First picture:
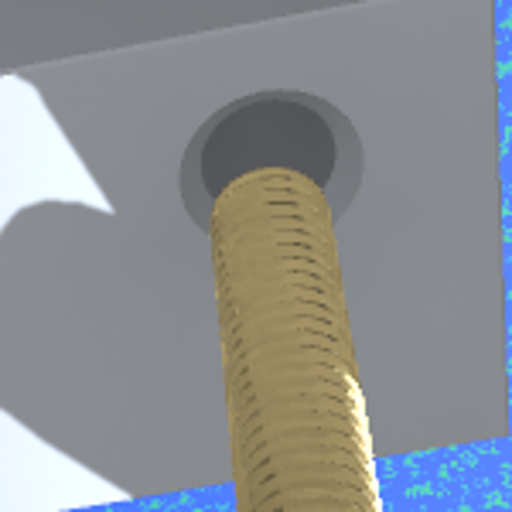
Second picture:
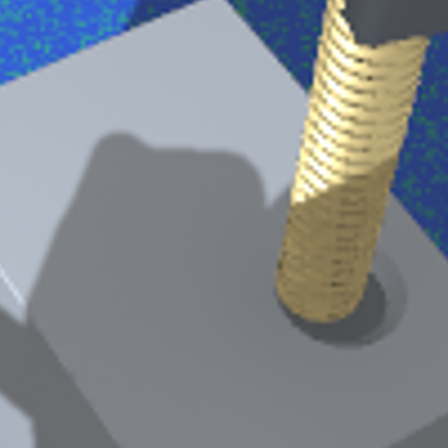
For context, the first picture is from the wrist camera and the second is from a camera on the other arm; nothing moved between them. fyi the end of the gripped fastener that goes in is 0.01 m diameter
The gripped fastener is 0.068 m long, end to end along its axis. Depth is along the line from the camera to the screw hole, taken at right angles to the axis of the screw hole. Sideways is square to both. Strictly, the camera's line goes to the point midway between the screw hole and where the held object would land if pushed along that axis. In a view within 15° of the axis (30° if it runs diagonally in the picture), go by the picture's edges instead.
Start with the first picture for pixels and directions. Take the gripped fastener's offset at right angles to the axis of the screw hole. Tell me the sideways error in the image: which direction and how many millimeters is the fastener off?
Left, 1.0 mm
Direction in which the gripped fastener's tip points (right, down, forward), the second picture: [0.00, 0.55, 0.83]
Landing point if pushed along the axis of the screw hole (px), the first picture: (266, 205)
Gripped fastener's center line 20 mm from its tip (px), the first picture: (288, 358)
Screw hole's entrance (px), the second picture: (341, 289)
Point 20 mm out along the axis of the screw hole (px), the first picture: (307, 310)
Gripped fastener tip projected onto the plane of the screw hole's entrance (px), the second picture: (316, 295)
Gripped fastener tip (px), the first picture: (269, 216)
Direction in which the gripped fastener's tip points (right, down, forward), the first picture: [0.04, -0.67, 0.74]
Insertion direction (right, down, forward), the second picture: [-0.03, 0.51, 0.86]
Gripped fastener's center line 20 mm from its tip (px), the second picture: (345, 169)

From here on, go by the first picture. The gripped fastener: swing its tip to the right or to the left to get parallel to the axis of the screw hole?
Left

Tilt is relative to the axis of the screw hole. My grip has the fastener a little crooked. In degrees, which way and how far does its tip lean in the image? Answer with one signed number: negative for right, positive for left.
-3°
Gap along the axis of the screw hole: 1.7 mm

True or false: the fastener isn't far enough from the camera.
False

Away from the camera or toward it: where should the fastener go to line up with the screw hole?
Toward it
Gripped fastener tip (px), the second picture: (318, 287)
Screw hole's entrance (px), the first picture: (271, 172)

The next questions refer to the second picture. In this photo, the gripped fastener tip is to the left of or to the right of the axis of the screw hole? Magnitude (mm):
2.4 mm left

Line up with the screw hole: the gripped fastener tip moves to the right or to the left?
Right
